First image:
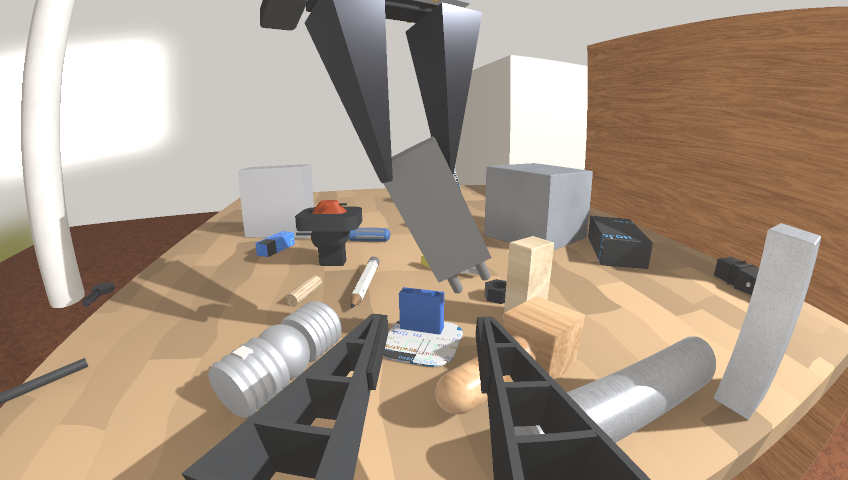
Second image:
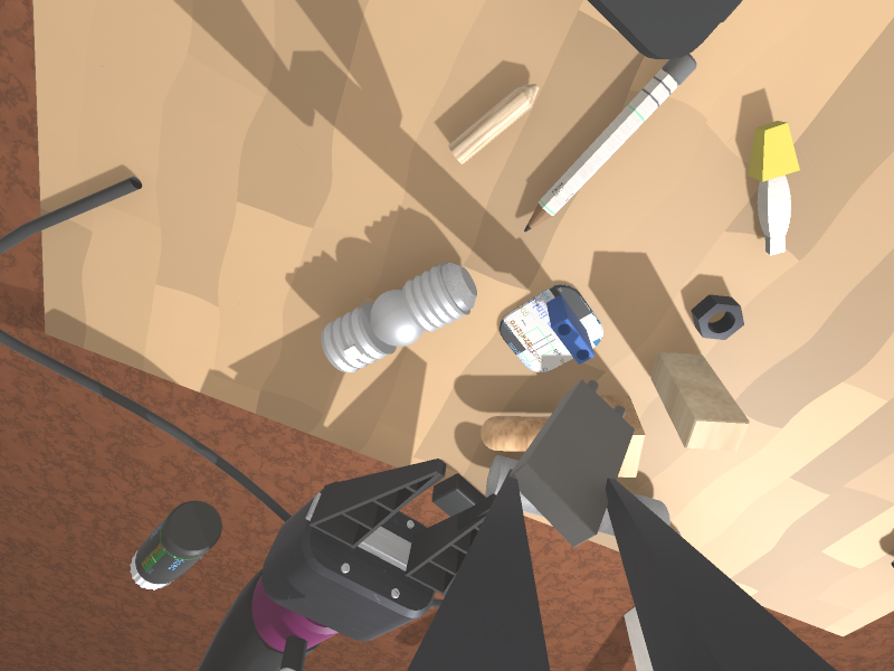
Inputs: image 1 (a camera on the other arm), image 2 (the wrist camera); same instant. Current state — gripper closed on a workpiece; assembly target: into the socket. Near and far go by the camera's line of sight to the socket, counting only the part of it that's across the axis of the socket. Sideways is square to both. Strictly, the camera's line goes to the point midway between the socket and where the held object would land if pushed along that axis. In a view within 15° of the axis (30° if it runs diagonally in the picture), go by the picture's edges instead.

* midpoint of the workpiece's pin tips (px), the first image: (472, 284)
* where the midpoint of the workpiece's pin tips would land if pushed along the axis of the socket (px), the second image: (602, 385)
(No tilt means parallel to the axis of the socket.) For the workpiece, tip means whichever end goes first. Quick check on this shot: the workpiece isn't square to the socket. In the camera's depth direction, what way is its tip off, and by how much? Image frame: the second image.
Away from the camera, 18°
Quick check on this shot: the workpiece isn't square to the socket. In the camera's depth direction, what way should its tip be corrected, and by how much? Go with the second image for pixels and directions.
Toward the camera, 18°
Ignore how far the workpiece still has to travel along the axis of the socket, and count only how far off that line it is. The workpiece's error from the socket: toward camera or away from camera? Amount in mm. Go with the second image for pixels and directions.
Away from camera, 29 mm.
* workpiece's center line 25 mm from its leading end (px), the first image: (454, 248)
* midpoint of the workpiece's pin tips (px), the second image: (606, 397)
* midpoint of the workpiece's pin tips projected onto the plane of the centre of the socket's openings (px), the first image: (472, 299)
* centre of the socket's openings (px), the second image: (573, 342)
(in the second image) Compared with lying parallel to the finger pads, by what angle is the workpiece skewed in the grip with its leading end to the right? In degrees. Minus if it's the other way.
+26
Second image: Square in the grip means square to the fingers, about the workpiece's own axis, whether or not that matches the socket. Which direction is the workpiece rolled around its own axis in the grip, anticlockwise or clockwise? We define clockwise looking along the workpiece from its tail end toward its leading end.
clockwise
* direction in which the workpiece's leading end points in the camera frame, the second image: [0.51, -0.31, 0.81]
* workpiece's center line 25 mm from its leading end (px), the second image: (593, 422)
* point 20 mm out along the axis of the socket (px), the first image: (421, 260)
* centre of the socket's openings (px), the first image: (421, 292)
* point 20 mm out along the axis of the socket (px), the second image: (580, 367)
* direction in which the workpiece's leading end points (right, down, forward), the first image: [0.44, 0.81, 0.39]
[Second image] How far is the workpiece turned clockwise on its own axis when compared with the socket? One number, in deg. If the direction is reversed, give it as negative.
-20
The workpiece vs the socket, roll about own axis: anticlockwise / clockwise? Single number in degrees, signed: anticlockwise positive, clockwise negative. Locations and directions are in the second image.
+20
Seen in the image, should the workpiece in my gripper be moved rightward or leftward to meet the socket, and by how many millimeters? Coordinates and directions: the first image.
Leftward, 29 mm
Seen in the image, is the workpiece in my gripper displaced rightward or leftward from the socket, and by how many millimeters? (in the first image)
Rightward, 29 mm
